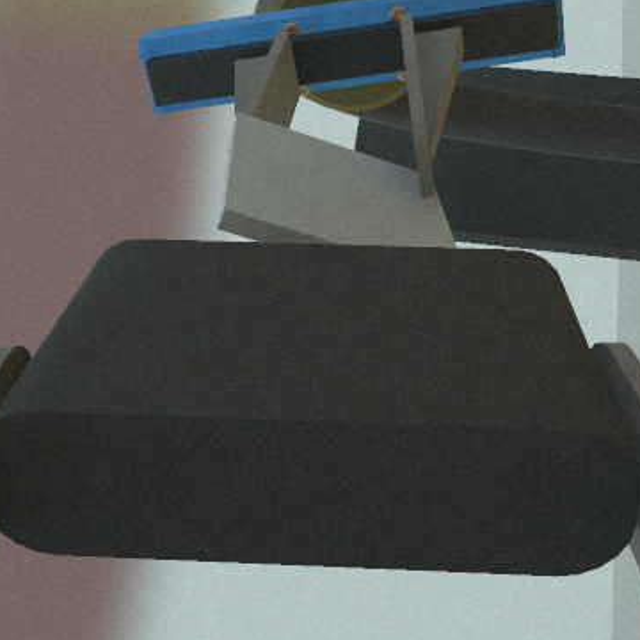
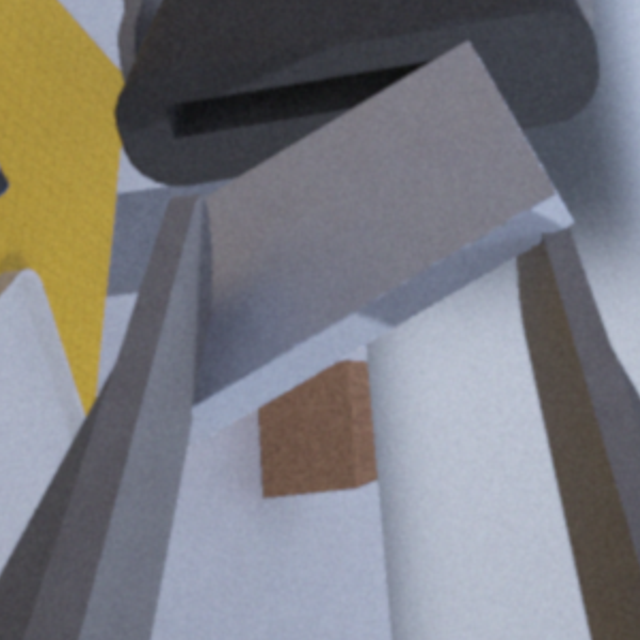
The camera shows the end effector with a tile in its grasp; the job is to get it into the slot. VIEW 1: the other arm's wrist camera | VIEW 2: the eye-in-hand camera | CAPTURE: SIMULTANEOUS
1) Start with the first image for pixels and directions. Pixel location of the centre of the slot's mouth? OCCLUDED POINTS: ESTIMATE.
(360, 291)
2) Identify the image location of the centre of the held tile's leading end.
(346, 257)
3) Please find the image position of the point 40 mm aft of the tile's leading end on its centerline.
(334, 162)
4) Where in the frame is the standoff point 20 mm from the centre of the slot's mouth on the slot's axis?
(362, 237)
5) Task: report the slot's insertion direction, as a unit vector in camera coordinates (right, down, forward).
[-0.04, 0.39, -0.92]
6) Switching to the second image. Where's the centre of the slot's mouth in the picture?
(321, 96)
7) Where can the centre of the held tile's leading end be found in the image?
(337, 133)
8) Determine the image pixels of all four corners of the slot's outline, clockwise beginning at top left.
(164, 105), (471, 53), (476, 87), (174, 138)
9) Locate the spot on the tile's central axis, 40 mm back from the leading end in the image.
(364, 291)
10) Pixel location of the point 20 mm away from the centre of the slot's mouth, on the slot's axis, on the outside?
(317, 164)
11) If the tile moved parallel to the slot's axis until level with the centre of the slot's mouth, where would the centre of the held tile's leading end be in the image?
(338, 94)
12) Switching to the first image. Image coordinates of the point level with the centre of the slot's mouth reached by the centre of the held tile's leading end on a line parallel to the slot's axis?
(343, 292)
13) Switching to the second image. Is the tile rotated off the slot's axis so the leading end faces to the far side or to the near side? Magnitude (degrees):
Far side, 5 degrees
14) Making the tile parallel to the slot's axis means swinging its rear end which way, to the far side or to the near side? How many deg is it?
Far side, 5 degrees
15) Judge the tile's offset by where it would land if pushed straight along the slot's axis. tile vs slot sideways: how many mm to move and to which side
3 mm, left
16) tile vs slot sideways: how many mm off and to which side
3 mm, right
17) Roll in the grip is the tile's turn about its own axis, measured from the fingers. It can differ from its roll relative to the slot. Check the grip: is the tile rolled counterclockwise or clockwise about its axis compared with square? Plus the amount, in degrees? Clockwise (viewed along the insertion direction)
Counterclockwise, 30 degrees
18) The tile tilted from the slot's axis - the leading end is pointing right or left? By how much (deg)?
Left, 5 degrees
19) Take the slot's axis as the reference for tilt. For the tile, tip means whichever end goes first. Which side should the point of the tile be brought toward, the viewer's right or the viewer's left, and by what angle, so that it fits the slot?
The viewer's right, 5°
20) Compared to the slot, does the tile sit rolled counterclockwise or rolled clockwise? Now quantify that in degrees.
Counterclockwise, 20 degrees
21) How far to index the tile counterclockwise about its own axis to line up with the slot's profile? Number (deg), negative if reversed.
-20
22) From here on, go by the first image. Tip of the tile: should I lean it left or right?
Left.
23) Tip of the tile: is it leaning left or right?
Right.
